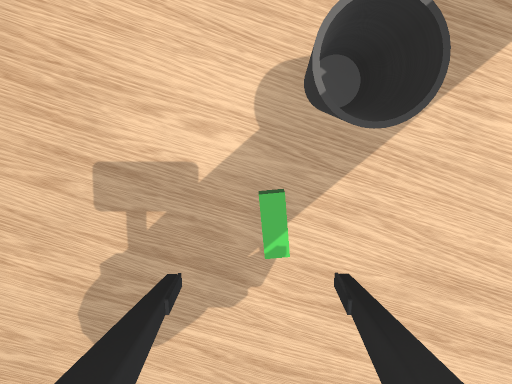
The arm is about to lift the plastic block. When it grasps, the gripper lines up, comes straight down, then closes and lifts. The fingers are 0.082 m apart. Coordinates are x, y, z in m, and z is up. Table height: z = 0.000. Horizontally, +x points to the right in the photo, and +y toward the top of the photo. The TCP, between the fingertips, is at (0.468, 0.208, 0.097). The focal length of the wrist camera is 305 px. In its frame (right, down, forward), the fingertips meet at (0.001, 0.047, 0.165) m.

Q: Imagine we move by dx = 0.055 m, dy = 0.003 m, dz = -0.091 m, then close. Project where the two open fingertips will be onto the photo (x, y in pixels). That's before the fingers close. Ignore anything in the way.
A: (274, 221) and (374, 221)

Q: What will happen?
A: A finger hits the plastic block on the way in.

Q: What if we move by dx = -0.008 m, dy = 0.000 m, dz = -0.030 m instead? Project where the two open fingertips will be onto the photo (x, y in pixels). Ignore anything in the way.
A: (180, 255) and (309, 255)

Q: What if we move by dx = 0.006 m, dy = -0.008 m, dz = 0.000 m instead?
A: (194, 292) and (344, 292)

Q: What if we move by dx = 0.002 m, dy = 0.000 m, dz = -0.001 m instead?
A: (185, 278) and (336, 278)

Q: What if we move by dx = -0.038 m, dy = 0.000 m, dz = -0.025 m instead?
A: (130, 259) and (263, 259)

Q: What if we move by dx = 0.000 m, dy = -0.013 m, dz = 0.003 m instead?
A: (182, 304) and (333, 304)

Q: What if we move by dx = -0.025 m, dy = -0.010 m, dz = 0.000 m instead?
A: (136, 295) and (286, 294)

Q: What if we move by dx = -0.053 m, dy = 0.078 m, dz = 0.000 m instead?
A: (63, 131) and (233, 130)

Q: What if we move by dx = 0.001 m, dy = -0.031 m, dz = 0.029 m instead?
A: (173, 369) and (347, 369)
